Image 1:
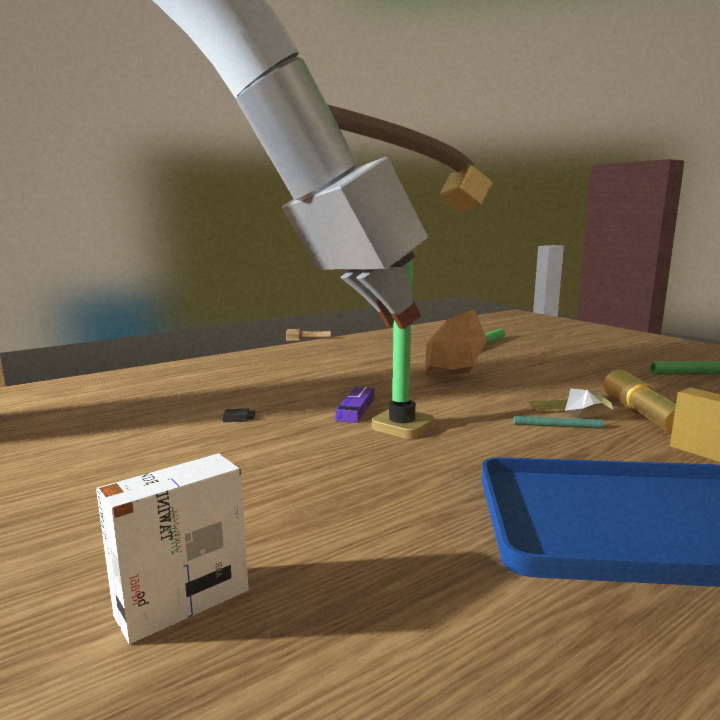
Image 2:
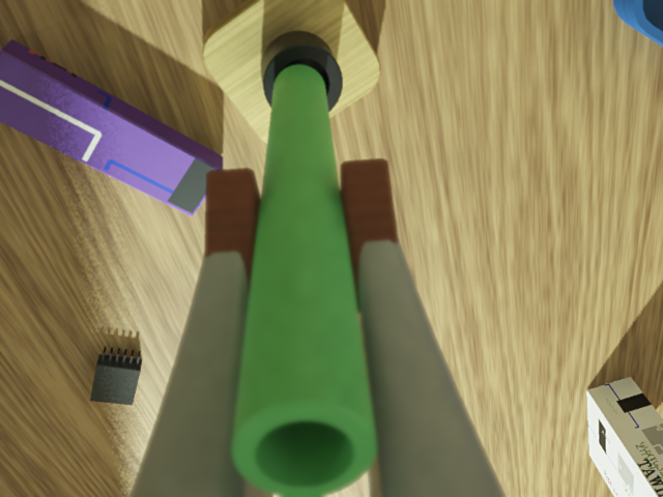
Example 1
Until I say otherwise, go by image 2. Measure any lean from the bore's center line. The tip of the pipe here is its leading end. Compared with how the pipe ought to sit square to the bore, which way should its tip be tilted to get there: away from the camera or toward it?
Toward it
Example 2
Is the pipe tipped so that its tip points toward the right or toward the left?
Its tip points toward the right.
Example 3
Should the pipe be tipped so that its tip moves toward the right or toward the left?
Its tip should move toward the left.
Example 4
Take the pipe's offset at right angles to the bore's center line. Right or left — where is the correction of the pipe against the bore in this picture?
Right
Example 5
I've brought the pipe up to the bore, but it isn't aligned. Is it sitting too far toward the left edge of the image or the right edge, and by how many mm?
The left edge, 1.5 mm
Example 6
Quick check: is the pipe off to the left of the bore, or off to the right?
It's off to the left.
